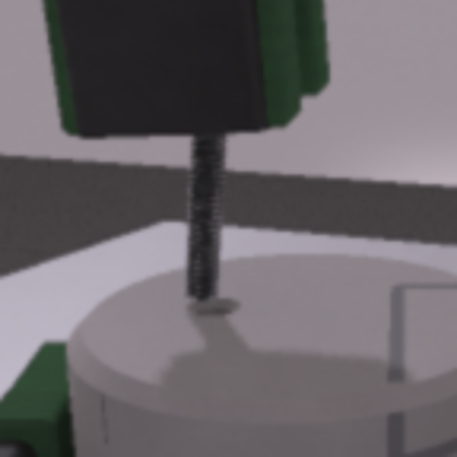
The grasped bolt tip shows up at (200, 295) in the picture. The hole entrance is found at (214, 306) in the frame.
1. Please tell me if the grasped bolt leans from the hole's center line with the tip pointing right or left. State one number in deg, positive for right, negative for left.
-6

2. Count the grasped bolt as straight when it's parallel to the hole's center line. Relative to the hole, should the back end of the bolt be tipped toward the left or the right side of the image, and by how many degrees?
Toward the left side, 6 degrees

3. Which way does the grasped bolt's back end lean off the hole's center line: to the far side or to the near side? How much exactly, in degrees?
Near side, 2°
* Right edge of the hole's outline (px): (233, 305)
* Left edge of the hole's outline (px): (194, 307)
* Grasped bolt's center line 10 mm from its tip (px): (207, 179)
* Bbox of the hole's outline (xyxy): [194, 300, 233, 313]
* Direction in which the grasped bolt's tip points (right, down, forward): [-0.10, 0.93, 0.35]
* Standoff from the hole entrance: 1.0 mm
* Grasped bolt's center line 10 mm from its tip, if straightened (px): (194, 178)
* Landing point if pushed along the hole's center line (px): (201, 306)
